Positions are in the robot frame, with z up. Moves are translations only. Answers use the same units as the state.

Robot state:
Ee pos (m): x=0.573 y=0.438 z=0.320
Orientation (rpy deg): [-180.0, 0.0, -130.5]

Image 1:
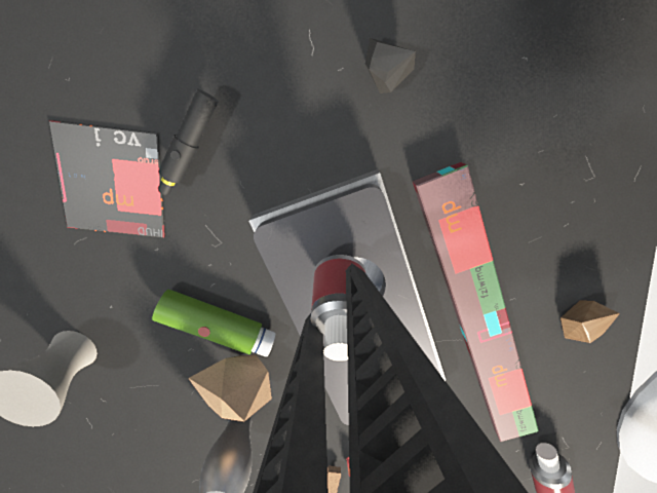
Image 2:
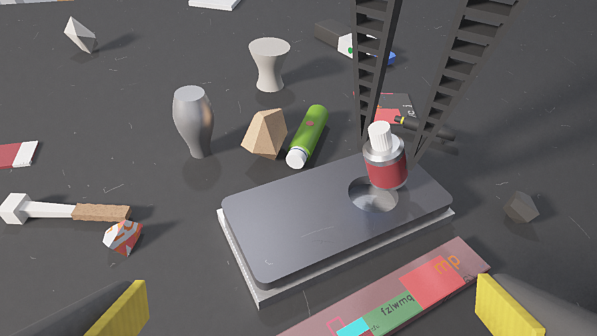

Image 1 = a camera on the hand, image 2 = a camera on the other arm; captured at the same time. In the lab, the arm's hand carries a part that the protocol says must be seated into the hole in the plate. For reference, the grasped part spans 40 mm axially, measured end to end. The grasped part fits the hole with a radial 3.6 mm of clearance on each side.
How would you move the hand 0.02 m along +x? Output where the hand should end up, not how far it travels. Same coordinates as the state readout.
x=0.593 y=0.438 z=0.320
